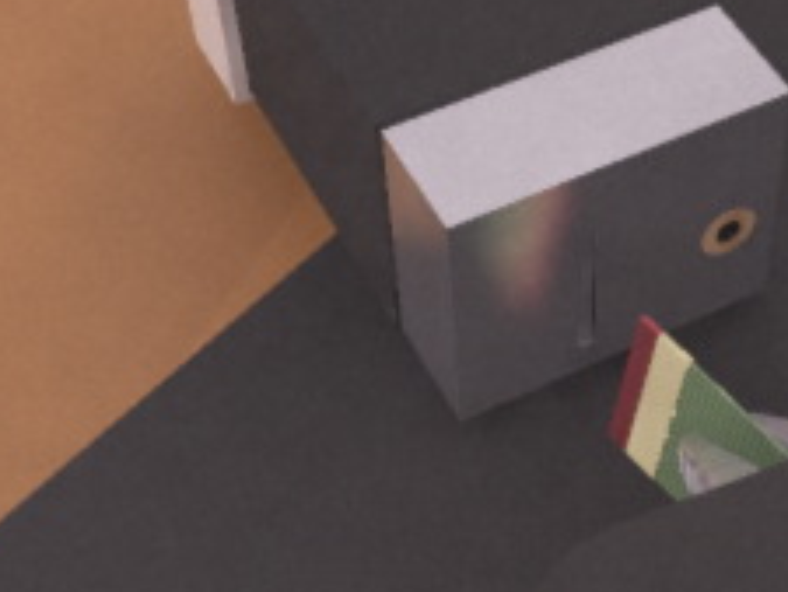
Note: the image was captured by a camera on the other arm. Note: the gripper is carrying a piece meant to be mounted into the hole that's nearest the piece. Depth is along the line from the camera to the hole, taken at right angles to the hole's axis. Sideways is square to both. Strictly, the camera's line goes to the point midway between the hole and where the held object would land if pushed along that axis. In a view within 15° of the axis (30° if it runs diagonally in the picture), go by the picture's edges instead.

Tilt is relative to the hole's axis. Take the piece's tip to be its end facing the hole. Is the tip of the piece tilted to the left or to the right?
The tip is tilted to the left.

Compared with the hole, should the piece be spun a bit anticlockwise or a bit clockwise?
anticlockwise

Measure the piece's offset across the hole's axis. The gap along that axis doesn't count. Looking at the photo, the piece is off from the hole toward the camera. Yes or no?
No

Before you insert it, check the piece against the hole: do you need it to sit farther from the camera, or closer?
Closer

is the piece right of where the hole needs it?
no

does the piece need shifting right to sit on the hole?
yes

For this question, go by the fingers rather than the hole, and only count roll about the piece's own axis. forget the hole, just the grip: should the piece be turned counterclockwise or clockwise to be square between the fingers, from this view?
counterclockwise

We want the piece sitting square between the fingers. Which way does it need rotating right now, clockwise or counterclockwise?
It needs rotating counterclockwise, by 8°.

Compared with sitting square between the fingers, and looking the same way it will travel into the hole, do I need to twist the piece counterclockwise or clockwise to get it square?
counterclockwise

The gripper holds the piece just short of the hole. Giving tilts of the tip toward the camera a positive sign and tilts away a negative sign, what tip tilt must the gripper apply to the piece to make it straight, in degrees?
-4°

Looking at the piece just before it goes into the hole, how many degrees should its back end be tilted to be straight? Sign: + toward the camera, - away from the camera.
+4°

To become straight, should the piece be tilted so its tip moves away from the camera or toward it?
It should be tilted so its tip moves away from the camera.
